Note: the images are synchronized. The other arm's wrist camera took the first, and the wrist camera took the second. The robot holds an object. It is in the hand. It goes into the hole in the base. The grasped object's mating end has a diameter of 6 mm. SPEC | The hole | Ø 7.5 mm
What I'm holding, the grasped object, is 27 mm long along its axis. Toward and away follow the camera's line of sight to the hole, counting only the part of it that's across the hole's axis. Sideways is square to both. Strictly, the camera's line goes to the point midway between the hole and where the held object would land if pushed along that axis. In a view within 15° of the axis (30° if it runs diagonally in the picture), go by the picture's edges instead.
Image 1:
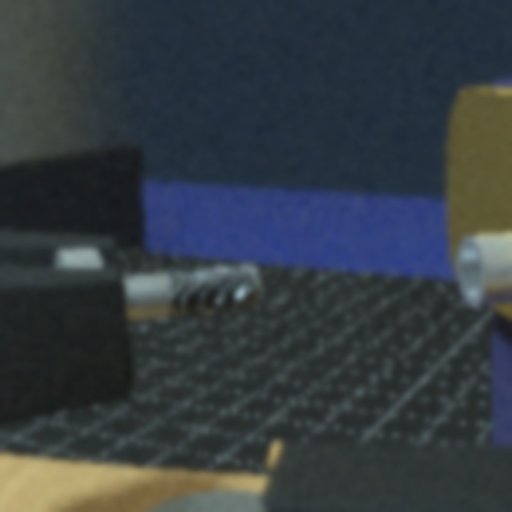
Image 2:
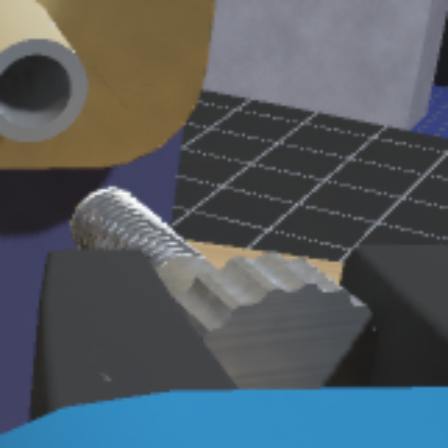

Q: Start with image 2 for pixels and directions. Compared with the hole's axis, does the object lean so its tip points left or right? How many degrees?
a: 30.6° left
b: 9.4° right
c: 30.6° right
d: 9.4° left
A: d
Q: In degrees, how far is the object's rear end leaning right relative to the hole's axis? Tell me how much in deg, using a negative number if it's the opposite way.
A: 9.4
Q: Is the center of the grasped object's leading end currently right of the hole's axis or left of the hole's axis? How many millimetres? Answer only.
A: 0 mm
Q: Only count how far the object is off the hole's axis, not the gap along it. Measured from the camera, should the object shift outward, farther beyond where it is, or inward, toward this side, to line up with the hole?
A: Outward
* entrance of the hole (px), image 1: (470, 271)
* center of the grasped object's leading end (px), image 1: (253, 285)
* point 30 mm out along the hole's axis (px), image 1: (273, 287)
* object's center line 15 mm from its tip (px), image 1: (150, 297)
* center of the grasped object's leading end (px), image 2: (104, 220)
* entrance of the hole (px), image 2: (33, 91)
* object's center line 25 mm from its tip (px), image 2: (265, 372)
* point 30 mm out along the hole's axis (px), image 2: (102, 212)
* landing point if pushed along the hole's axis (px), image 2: (28, 87)
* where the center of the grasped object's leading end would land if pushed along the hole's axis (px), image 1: (469, 267)
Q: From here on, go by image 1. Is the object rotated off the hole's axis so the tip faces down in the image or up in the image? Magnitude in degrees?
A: up, 2.7°
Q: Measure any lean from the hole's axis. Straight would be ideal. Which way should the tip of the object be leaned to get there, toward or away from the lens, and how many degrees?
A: Toward the lens, 10.7°
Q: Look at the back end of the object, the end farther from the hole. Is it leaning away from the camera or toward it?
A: Toward it
